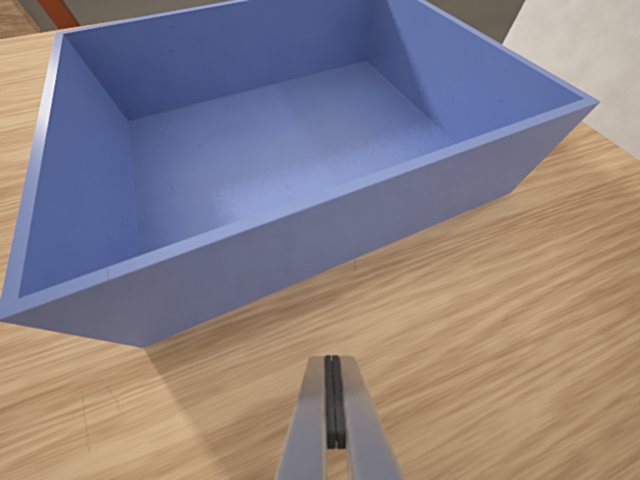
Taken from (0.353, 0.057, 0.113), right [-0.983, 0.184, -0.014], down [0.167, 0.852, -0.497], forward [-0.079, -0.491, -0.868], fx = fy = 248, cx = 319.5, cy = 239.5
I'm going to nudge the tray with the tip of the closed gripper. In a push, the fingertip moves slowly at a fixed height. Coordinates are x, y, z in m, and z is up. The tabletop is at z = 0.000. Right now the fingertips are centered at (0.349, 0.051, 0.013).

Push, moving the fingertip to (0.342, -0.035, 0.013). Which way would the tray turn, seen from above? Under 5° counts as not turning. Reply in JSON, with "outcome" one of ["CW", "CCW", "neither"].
{"outcome": "neither"}

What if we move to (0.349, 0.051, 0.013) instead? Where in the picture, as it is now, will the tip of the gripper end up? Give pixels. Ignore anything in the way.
(331, 361)

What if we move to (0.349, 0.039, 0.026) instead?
(325, 319)

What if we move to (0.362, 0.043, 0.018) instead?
(291, 341)

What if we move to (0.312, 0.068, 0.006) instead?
(437, 391)
